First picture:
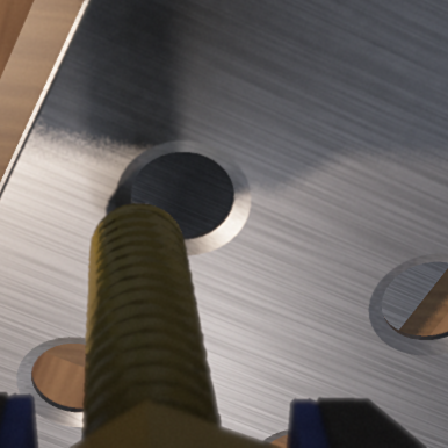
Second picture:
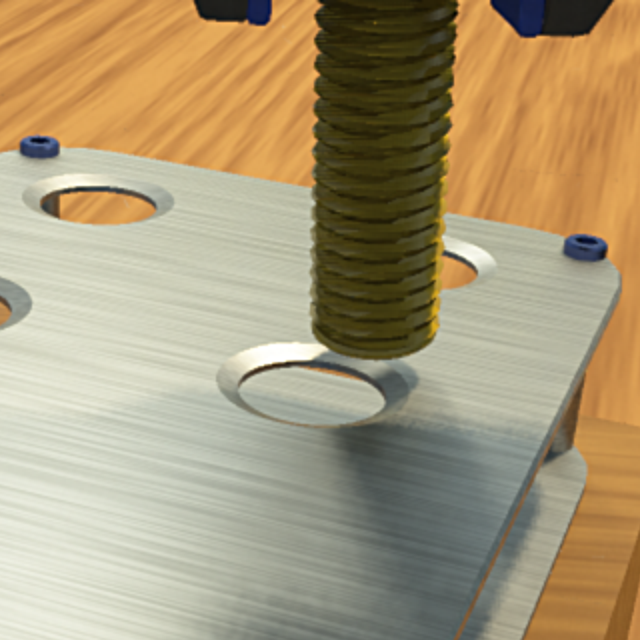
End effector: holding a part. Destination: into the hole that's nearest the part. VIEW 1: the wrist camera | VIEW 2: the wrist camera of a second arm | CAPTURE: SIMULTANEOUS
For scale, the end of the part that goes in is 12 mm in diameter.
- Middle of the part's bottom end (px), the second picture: (373, 330)
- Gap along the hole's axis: 3.6 mm
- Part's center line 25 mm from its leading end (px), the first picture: (150, 414)
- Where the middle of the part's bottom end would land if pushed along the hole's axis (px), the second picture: (370, 366)
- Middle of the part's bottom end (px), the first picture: (137, 243)
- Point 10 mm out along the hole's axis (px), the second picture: (322, 279)
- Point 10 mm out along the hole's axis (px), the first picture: (186, 253)
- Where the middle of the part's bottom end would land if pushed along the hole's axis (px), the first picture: (138, 224)
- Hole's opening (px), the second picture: (312, 383)

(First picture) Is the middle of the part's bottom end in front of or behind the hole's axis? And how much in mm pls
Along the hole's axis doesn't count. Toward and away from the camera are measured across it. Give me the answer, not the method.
Behind, 3.8 mm

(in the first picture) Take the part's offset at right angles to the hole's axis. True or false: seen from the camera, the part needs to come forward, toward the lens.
True

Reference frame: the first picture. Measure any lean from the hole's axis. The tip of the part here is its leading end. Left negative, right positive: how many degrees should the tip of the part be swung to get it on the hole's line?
5°

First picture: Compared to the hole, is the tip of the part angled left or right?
Left.

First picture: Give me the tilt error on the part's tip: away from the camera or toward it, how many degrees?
Away from the camera, 5°

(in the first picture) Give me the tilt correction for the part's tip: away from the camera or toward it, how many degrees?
Toward the camera, 5°
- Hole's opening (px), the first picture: (182, 200)
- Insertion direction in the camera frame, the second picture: [-0.07, 0.87, 0.48]

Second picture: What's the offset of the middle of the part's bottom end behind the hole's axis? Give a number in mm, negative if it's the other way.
4.8

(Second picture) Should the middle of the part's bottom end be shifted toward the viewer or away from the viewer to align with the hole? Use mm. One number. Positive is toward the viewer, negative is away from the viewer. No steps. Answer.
4.8
